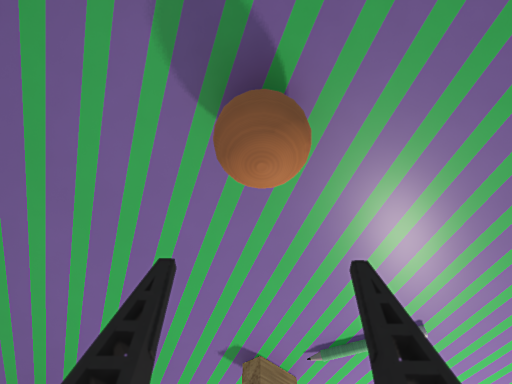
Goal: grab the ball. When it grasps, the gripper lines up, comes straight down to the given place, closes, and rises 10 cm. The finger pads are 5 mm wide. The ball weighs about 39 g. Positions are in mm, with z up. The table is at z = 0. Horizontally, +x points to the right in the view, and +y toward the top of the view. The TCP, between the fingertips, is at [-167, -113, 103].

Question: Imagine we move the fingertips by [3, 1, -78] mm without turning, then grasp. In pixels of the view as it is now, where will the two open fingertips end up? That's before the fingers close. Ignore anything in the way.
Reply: [211, 145] and [329, 146]

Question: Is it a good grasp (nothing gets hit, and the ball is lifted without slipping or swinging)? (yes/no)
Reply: yes

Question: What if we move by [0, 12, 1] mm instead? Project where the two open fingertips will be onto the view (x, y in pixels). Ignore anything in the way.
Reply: [170, 241] and [356, 243]

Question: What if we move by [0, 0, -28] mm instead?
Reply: [188, 210] and [337, 212]

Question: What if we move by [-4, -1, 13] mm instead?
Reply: [157, 294] and [345, 296]

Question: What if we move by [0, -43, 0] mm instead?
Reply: [189, 330] and [334, 332]

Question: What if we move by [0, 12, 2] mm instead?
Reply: [169, 243] and [357, 245]
